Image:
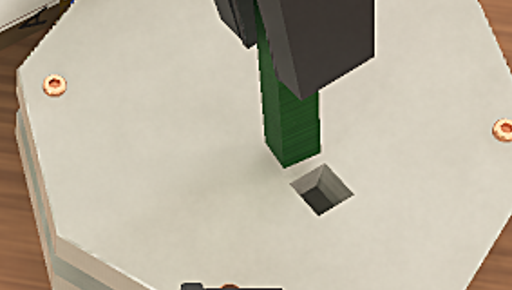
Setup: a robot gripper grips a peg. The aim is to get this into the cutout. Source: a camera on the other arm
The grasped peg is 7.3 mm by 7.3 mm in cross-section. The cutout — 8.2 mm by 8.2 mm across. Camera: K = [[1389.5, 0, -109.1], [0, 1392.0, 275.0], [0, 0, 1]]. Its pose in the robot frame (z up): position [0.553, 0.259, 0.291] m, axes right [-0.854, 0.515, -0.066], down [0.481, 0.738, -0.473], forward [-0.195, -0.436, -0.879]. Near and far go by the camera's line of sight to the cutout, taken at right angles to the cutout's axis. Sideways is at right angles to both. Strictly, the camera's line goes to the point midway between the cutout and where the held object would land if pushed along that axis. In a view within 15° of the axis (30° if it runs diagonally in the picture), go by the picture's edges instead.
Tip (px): (292, 147)
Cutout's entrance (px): (321, 189)
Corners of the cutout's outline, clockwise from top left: (289, 183), (324, 162), (354, 194), (318, 216)
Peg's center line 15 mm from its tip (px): (289, 91)
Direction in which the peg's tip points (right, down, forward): [0.26, 0.57, 0.78]
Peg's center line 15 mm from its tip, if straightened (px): (309, 99)
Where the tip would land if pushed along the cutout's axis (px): (290, 155)

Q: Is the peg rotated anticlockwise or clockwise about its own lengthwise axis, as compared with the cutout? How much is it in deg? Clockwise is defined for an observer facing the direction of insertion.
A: Clockwise, 12°

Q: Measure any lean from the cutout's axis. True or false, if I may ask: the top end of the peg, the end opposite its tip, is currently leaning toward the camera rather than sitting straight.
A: False

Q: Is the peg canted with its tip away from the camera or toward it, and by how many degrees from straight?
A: Tip toward the camera, 3°

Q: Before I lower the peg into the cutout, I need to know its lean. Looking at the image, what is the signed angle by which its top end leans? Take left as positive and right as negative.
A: 14°

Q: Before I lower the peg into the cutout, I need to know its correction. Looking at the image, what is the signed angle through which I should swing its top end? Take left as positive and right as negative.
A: -14°

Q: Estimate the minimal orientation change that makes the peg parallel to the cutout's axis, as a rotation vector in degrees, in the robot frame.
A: [-13, -6, 0]

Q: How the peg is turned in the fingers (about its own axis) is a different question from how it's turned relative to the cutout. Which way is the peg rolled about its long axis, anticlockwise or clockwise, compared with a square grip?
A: Clockwise

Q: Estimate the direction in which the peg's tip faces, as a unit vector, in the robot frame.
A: [-0.10, 0.22, -0.97]

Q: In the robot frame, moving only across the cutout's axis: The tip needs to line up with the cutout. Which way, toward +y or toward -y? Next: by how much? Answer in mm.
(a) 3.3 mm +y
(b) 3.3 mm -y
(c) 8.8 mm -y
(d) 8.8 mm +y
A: d

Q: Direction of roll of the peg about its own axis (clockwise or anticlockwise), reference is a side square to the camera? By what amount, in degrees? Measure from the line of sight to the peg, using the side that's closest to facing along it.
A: Anticlockwise, 25°

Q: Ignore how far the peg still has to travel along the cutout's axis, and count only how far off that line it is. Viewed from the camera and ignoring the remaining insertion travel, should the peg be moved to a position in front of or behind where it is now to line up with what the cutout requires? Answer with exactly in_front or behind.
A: in_front

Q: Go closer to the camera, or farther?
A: Closer.

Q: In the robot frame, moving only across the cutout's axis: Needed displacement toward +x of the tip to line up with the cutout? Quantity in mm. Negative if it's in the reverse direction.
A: -0.2
